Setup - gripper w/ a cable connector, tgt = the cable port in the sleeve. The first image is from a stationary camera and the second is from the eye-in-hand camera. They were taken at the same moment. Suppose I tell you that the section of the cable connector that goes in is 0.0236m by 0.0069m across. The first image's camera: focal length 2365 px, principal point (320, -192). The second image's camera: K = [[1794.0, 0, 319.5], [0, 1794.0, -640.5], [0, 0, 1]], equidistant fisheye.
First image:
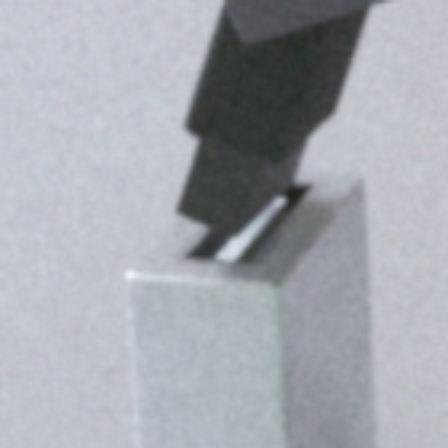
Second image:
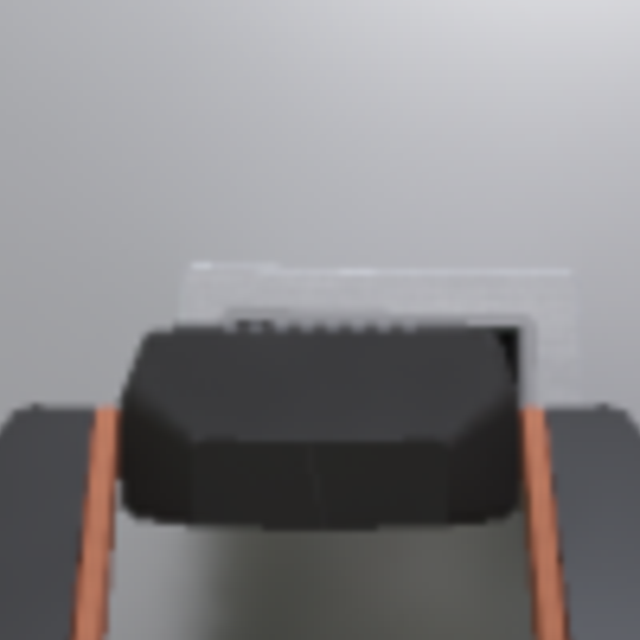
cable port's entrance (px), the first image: (251, 220)
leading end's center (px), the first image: (236, 198)
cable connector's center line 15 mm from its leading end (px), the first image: (279, 67)
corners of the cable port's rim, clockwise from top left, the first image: (252, 181), (314, 184), (249, 264), (182, 259)
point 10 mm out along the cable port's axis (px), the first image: (246, 131)
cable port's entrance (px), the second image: (375, 367)
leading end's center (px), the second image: (319, 362)
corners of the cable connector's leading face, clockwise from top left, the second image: (173, 320), (466, 320), (465, 398), (174, 398)
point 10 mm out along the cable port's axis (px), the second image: (366, 361)
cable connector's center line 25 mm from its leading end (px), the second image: (319, 462)
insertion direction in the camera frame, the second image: [0.10, 0.57, 0.82]
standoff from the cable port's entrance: 4.0 mm
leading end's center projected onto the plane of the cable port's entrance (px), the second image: (325, 364)
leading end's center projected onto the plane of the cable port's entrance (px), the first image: (238, 234)

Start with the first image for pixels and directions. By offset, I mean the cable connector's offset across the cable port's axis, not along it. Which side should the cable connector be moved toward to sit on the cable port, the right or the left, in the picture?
right

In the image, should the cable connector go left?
No

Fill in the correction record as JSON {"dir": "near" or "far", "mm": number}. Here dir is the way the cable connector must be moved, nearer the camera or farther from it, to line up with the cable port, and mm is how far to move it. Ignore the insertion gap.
{"dir": "far", "mm": 4.0}

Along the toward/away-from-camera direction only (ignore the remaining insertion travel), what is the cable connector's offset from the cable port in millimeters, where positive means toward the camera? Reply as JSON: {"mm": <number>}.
{"mm": 4.0}

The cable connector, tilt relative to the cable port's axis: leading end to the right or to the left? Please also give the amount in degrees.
left, 20°

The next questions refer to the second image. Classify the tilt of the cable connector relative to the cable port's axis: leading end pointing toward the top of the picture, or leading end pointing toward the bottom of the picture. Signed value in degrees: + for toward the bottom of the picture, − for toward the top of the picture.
-19
